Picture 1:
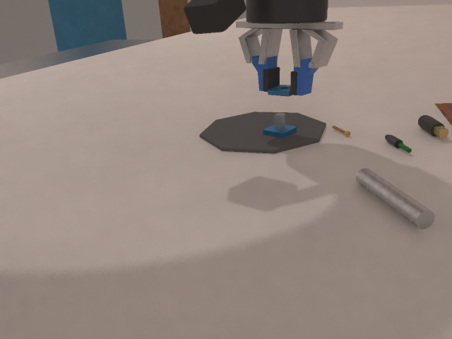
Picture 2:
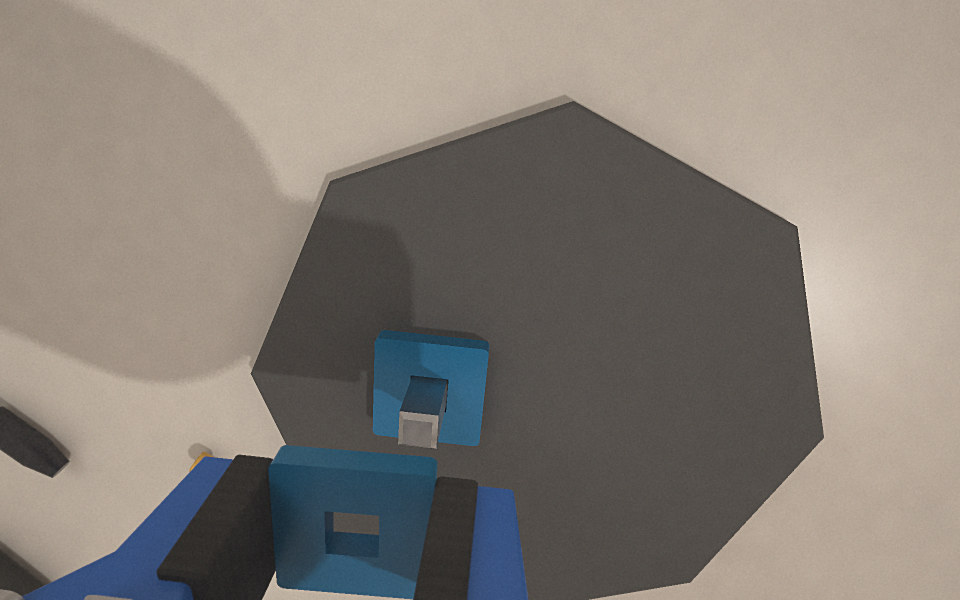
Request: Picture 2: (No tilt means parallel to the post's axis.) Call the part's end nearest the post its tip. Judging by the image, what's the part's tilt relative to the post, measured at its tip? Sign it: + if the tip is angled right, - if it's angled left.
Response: -2°
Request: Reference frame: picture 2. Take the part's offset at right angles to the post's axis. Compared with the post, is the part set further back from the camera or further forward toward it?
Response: Further back
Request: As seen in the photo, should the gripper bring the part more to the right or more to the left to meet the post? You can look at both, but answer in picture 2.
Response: It should bring it more to the right.
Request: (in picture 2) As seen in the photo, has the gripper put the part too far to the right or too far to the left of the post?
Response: It has put it too far to the left.
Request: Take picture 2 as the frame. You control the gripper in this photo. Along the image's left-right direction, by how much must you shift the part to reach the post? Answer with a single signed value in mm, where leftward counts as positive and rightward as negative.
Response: -5.3 mm
